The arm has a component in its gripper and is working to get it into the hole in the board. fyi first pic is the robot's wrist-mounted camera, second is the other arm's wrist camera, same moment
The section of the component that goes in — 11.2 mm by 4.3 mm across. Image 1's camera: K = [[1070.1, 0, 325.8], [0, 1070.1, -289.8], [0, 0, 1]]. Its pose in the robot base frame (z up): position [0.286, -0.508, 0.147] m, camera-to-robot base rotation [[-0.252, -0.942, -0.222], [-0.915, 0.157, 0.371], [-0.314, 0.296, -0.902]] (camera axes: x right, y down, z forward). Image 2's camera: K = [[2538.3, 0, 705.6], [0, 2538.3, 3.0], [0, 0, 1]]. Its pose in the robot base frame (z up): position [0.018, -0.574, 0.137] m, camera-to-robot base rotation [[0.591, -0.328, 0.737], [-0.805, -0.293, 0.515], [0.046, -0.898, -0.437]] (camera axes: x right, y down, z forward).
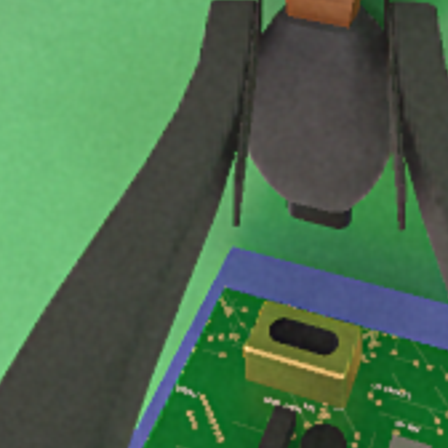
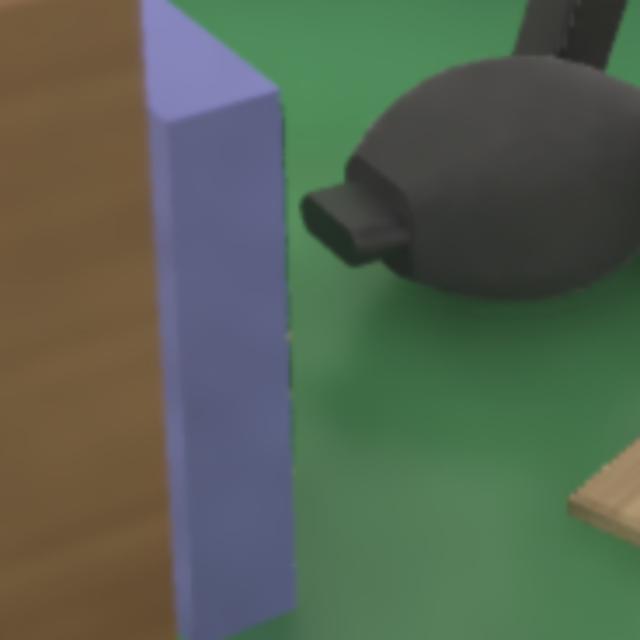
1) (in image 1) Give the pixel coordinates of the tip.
[319, 215]
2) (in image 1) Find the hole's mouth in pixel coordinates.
[303, 336]
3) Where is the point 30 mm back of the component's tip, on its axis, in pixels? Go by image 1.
[322, 58]
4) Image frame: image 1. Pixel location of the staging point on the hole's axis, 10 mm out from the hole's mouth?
[303, 288]
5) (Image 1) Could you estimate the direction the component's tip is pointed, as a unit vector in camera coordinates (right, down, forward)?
[-0.02, 0.96, 0.27]
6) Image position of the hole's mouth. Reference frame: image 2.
[189, 179]
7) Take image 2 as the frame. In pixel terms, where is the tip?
[328, 230]
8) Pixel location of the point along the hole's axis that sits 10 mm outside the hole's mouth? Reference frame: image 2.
[288, 149]
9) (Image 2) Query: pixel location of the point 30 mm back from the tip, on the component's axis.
[584, 156]
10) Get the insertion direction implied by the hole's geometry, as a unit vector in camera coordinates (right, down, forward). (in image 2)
[-0.78, 0.24, -0.57]
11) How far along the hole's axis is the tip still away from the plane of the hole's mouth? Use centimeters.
1.45 cm
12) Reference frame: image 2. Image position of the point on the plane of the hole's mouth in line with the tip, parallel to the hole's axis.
[190, 276]
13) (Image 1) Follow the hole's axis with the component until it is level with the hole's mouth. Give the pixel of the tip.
[319, 283]
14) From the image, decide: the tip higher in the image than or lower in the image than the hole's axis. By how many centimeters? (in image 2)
Lower, 0.84 cm
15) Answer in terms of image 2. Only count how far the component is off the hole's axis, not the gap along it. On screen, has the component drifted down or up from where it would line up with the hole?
Down
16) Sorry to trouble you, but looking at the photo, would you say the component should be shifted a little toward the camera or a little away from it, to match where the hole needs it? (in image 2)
toward
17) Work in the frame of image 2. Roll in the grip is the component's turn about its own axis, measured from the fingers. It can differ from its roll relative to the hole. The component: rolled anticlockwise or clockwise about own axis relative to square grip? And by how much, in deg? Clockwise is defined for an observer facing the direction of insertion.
Clockwise, 18°
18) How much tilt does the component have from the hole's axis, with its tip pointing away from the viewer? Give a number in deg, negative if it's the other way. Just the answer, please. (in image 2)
-1
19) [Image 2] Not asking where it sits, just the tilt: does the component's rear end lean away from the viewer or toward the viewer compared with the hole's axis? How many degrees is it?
Away, 1°
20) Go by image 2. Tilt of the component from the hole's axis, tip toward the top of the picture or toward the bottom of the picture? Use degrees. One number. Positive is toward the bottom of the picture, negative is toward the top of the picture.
-2
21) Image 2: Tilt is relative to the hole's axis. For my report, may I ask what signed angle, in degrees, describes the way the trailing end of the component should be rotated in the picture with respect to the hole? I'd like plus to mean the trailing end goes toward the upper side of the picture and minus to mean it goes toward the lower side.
+2°
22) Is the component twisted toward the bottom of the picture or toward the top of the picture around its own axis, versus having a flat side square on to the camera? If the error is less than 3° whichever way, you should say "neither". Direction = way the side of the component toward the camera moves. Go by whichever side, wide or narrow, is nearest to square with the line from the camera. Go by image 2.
Down
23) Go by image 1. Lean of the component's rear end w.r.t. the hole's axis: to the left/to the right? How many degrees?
Right, 1°
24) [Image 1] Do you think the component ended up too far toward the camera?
No
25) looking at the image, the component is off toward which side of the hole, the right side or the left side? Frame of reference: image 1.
the right side
